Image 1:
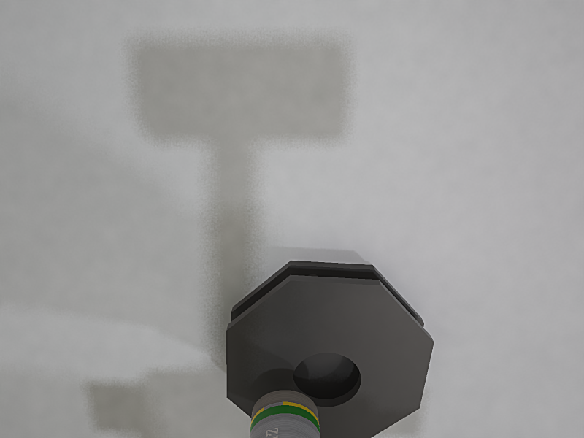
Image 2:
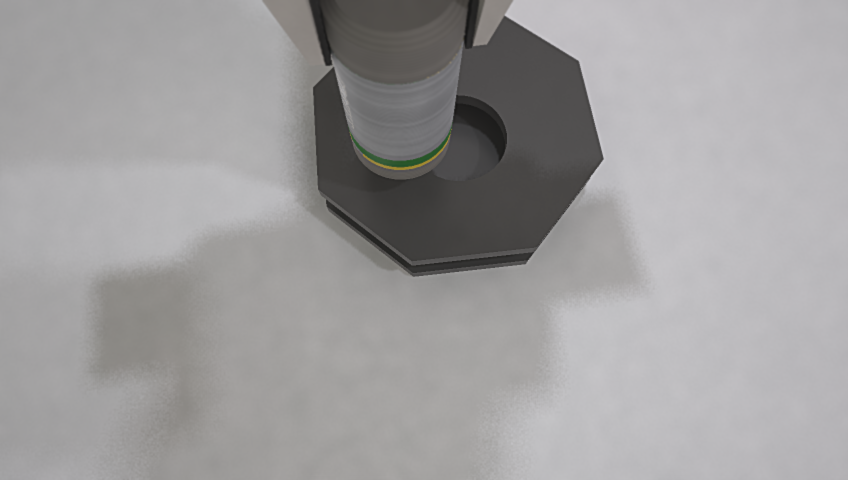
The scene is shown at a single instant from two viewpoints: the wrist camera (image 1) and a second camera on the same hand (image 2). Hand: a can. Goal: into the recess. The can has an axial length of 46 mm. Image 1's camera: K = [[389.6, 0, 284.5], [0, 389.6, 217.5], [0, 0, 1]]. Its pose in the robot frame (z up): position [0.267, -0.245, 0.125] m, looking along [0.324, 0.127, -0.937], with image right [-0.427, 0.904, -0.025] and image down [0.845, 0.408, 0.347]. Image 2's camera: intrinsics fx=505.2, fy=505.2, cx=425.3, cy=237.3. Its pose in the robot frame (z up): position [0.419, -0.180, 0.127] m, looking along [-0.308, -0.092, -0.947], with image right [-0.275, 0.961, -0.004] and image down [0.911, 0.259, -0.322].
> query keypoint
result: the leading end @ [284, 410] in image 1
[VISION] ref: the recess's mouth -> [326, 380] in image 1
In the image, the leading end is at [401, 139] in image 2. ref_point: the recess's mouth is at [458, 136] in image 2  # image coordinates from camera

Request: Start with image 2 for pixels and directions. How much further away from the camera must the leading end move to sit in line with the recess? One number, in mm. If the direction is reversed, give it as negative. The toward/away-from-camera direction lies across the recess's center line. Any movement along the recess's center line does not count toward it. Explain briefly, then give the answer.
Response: Image 2: leading end at [401, 139], recess at [458, 136]
Image 1: leading end at [284, 410], recess at [326, 380]
Let g be the gap along the axis, d the offset away from image 2's camera, and s the offset to the right in image 2
s ≈ -13.7 mm
In image 2 it looks -1.9 mm out along the axis: 0.5 g + 0.86 d + 0.09 s = -1.9
In image 1 it looks 8.3 mm out along the axis: 0.68 g - 0.7 d + 0.21 s = 8.3
Solving: g = 9.8 mm, d = -6.5 mm
Final answer: +6.5

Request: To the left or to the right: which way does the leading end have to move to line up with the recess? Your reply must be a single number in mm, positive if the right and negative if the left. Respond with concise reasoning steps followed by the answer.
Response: Leading end at [401, 139], recess at [458, 136]
Gap along the axis ≈ 9.8 mm
Pushed straight in, it lands at [403, 159]
Its miss has a component of 54.9 px to the left
Scale that way ≈ 4.01 px/mm
Offset = 54.9 / 4.01 = 13.7 mm
Final answer: +13.7

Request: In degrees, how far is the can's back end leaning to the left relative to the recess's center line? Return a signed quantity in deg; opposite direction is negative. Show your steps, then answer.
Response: Leading end at [401, 139]
30 mm back along its center line: [397, 52]
If it were straight, that would be at [392, 51]
The difference has a component of 4.6 px to the right
At about 5.79 px/mm, that's 4.6 / 5.79 = 0.8 mm
Its back end leans asin(0.8 / 30) = 2° that way, so its leading end points to the left
Final answer: -2
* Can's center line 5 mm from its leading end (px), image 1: [284, 423]
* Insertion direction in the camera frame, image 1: [0.02, -0.35, 0.94]
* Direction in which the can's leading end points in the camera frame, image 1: [0.00, -0.36, 0.93]
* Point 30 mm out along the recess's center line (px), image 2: [467, 58]
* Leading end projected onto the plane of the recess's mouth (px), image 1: [285, 388]
